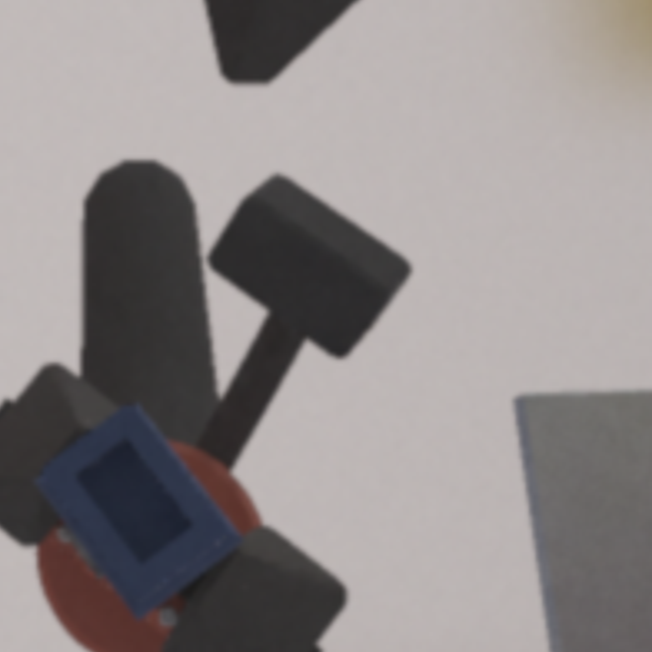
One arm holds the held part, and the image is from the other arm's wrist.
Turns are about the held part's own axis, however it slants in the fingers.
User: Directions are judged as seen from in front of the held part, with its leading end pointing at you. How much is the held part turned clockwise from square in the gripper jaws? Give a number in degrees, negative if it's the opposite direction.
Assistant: 14.5

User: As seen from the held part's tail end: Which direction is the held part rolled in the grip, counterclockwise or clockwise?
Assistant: Counterclockwise

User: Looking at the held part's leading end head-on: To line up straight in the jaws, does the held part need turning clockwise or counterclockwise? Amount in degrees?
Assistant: Counterclockwise, 14.5°

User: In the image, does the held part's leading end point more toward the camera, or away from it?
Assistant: Toward
